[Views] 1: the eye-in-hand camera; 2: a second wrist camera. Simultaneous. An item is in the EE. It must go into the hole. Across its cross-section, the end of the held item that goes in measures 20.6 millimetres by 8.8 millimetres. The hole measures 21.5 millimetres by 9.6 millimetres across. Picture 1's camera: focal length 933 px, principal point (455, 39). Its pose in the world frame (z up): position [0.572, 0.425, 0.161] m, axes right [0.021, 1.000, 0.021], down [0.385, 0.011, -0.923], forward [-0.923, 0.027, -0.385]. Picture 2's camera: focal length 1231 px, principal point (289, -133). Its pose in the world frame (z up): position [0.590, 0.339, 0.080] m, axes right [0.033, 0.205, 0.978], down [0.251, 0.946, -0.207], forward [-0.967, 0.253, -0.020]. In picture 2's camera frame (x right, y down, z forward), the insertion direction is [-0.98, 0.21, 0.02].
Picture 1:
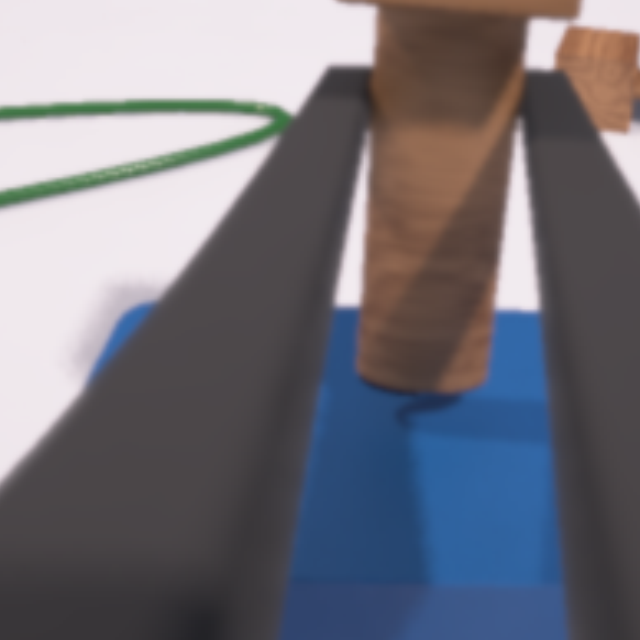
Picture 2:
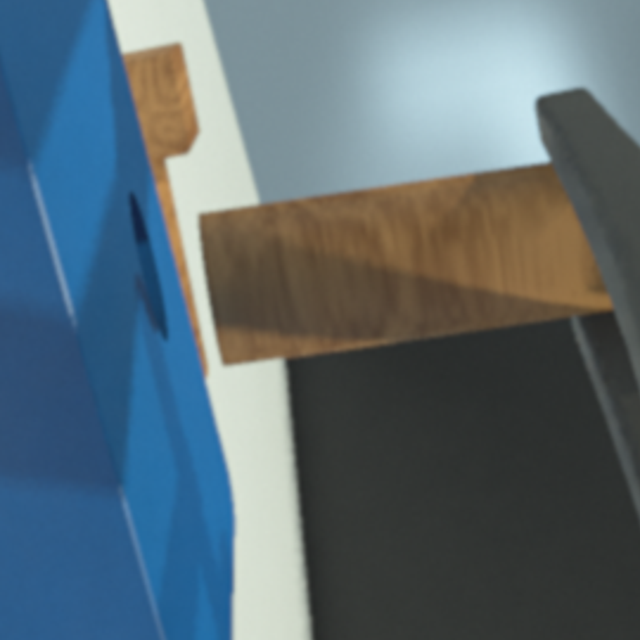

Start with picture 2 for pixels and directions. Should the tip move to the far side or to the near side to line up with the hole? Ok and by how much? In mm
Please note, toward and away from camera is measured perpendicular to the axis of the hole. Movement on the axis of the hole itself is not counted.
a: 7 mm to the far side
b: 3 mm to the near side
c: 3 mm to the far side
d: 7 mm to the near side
a
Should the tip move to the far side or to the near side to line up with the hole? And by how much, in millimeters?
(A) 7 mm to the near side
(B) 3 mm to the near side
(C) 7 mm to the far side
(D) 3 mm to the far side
C
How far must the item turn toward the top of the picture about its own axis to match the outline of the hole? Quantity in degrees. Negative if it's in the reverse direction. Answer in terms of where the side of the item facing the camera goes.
0
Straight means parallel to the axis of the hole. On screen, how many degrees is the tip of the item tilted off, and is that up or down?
3°, up
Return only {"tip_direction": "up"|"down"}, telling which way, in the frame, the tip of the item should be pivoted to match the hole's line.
{"tip_direction": "down"}
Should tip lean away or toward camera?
away
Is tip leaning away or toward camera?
toward
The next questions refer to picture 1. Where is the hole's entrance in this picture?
(423, 376)
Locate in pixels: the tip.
(421, 371)
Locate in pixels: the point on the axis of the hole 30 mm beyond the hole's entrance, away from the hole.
(424, 226)
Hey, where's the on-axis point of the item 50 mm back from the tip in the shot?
(447, 85)
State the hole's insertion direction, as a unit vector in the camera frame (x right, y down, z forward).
[-0.02, 0.92, 0.38]
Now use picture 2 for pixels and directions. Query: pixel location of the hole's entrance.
(149, 267)
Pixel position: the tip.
(211, 290)
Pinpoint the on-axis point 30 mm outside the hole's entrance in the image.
(376, 220)
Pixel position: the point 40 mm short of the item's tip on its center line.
(534, 243)
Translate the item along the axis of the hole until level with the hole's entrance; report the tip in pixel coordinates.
(143, 304)
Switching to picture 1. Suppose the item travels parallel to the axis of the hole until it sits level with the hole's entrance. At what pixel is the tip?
(421, 413)
